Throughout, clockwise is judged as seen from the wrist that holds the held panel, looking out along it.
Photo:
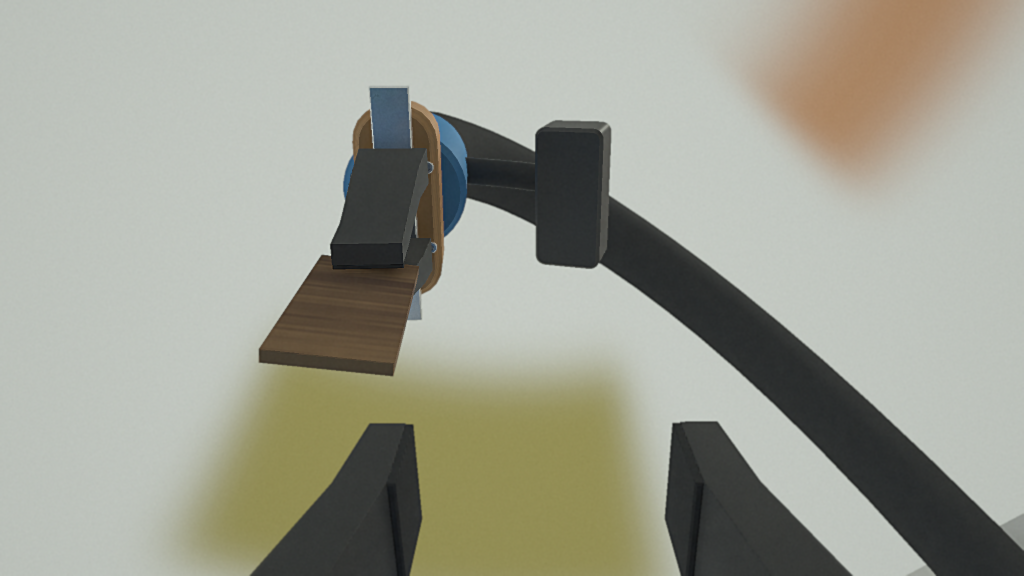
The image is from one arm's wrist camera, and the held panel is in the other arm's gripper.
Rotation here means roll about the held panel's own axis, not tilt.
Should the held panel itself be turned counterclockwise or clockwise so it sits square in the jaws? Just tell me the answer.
Clockwise
